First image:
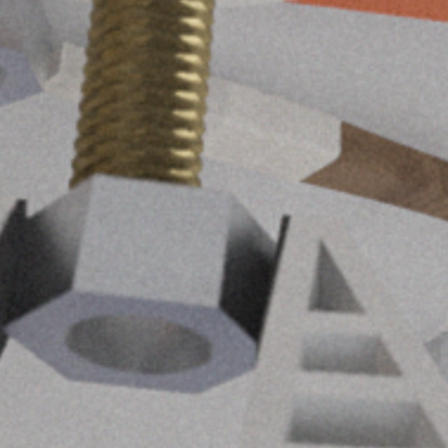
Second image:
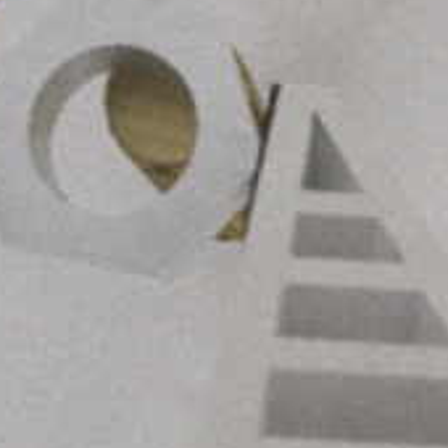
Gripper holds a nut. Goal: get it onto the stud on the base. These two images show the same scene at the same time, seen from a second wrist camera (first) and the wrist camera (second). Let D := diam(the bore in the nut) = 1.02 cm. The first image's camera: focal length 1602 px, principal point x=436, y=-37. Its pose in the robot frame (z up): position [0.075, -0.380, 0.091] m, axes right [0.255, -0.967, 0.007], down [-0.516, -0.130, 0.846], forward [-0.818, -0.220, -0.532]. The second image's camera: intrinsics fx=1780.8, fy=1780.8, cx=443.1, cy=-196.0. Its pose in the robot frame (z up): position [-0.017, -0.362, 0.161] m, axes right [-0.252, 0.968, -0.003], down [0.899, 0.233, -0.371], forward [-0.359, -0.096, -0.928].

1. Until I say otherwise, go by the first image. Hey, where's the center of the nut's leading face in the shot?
x=156, y=232
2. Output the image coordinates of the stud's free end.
x=129, y=241
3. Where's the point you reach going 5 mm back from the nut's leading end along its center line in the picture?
x=146, y=297
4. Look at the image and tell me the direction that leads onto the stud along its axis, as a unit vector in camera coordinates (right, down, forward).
[-0.01, -0.85, 0.53]
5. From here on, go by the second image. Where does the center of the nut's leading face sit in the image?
x=130, y=145
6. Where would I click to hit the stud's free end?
x=175, y=93
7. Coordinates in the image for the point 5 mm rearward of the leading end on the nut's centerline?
x=120, y=135
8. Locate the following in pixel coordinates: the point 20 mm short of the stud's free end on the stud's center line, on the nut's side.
x=123, y=13
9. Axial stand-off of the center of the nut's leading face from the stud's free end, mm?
0.8 mm
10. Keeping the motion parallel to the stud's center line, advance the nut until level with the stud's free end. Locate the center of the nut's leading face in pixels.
x=132, y=148
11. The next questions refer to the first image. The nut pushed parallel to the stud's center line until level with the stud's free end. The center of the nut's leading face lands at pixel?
x=157, y=222
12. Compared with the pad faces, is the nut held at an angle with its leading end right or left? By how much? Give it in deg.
0 deg
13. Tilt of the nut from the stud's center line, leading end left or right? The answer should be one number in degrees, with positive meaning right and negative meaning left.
3
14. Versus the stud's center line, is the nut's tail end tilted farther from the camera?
no
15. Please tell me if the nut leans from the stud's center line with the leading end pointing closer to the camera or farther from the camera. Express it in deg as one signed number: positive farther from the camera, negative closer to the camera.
3
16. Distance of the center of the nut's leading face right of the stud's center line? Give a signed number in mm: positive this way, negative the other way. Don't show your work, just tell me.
1.8
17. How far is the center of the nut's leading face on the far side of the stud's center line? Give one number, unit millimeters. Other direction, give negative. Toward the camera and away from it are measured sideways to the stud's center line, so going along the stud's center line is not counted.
-4.0
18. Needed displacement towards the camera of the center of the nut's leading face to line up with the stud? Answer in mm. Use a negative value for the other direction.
-4.0
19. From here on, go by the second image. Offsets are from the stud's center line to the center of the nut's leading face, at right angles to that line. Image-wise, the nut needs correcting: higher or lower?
Higher
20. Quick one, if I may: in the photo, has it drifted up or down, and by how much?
Down, 3.6 mm
